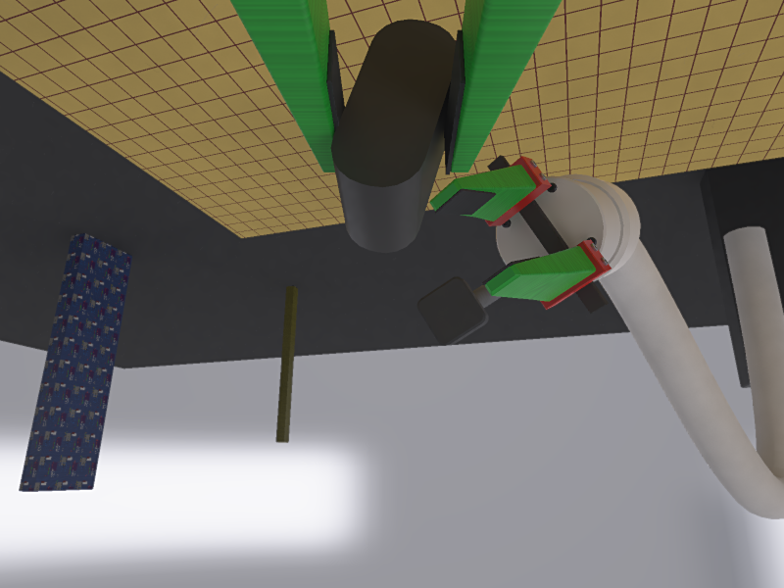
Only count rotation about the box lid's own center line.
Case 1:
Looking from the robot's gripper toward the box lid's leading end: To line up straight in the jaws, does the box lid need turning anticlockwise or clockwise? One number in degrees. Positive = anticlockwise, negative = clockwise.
17
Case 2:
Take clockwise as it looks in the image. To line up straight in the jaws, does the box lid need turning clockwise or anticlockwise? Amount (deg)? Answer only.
17° anticlockwise
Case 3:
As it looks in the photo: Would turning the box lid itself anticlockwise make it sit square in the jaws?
Yes
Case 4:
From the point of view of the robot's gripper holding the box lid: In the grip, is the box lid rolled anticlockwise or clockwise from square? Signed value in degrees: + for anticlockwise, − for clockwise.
-17
